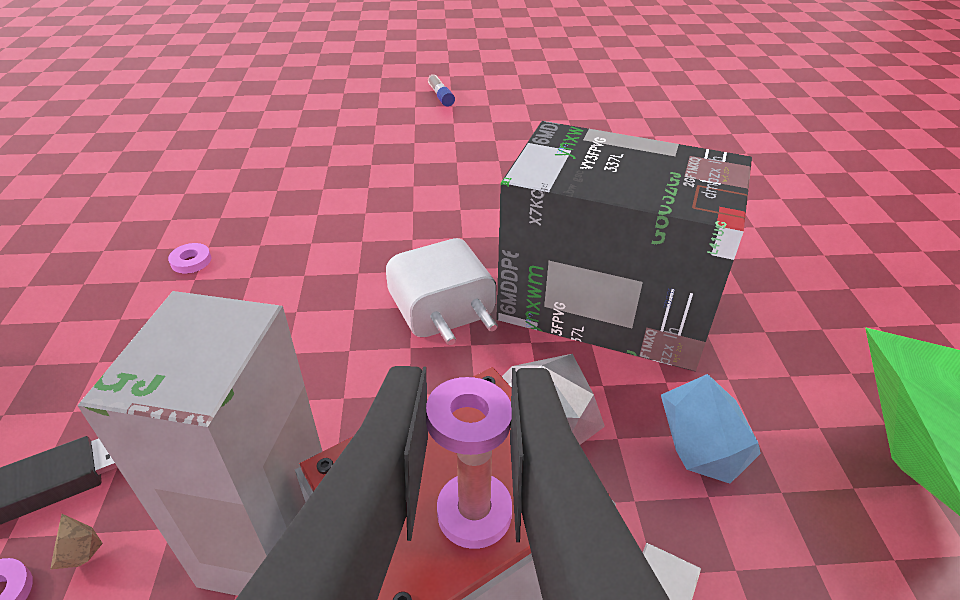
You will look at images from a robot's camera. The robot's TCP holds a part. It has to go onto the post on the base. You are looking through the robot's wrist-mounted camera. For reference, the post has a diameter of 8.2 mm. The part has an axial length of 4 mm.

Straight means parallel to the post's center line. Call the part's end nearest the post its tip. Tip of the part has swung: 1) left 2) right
1
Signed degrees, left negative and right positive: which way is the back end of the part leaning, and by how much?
+4°
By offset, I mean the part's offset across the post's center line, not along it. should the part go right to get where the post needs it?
yes
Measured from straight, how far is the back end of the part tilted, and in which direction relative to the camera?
4°, away from the camera
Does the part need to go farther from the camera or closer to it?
Closer to the camera, by 2.8 mm.
